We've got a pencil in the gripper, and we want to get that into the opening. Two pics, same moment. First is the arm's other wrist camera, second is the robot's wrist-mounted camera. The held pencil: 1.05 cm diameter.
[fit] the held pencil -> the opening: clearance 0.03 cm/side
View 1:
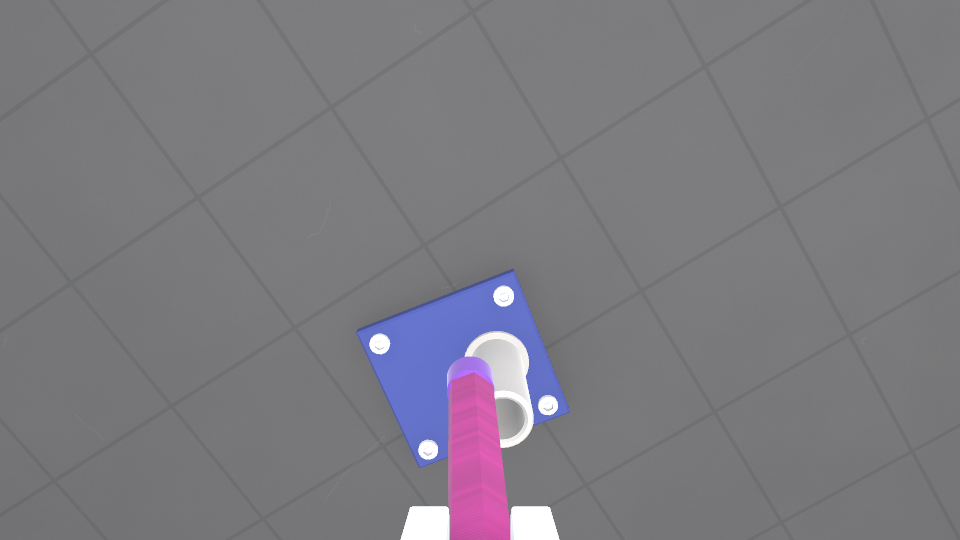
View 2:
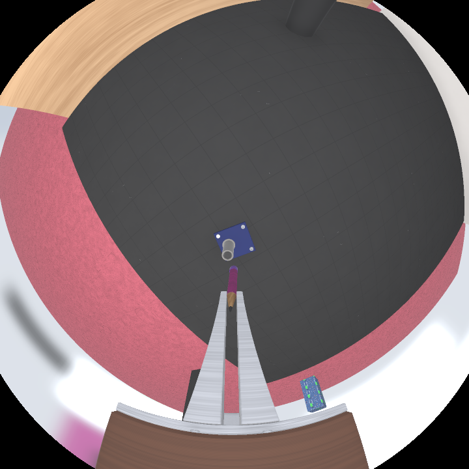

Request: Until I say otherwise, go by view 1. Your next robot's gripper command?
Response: Swing the pencil's back end 4° nearer to the camera, pivoting on its leading end. Shift the pencil 7 mm to the right and 16 mm further from the camera. Then push it straight in.
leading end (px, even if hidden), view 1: (469, 375)
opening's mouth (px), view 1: (502, 420)
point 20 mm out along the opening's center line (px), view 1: (507, 461)
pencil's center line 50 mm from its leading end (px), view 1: (477, 515)
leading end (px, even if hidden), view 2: (233, 268)
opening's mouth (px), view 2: (227, 255)
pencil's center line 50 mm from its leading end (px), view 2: (232, 288)
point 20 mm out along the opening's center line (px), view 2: (226, 262)
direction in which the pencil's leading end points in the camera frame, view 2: [0.03, -0.22, 0.98]
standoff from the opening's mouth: 8 mm
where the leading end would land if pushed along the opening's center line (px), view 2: (233, 266)
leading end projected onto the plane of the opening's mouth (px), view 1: (469, 362)

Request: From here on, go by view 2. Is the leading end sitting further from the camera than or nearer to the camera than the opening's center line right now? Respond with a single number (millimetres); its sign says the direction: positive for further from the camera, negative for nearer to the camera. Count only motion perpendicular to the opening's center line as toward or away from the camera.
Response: 15

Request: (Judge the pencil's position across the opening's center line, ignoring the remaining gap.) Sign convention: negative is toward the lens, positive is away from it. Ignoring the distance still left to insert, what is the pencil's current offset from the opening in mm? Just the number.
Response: 15
